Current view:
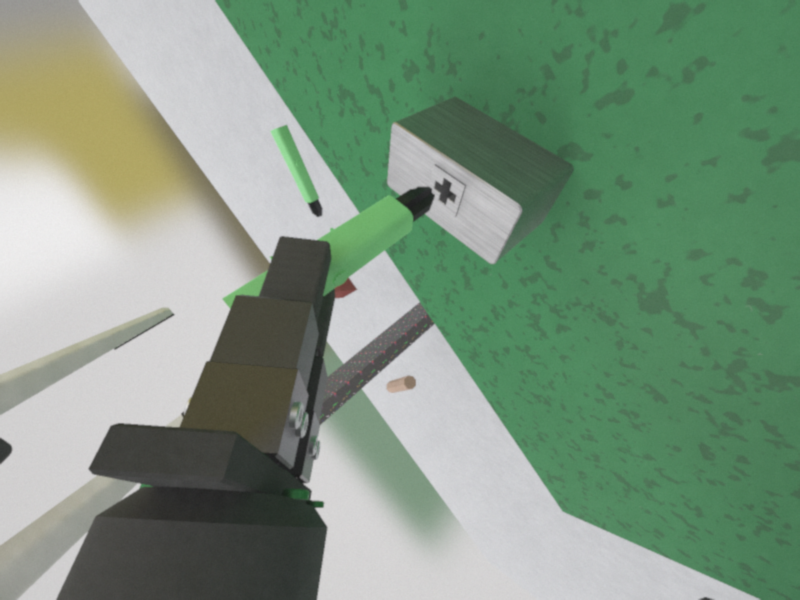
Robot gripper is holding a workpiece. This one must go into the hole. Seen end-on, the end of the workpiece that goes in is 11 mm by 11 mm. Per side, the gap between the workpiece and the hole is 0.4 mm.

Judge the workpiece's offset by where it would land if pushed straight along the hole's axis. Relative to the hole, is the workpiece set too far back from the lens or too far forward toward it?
Too far forward toward the lens, 5.7 mm.
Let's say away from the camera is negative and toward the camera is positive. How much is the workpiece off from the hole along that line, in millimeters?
+5.7 mm
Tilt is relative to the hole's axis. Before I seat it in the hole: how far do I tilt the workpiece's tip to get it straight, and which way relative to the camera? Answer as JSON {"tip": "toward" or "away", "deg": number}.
{"tip": "away", "deg": 5}
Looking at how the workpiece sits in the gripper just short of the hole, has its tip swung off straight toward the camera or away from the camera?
Its tip has swung 5° toward the camera.
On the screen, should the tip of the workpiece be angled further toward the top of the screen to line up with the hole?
No
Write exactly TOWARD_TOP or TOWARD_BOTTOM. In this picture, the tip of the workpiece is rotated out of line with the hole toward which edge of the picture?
TOWARD_TOP
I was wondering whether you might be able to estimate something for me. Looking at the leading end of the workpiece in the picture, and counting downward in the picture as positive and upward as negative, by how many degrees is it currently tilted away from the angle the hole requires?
-2°
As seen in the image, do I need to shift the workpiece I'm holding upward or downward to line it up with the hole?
downward
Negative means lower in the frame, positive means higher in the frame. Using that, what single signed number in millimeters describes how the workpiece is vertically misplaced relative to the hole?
+2.8 mm
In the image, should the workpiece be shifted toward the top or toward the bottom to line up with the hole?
Toward the bottom
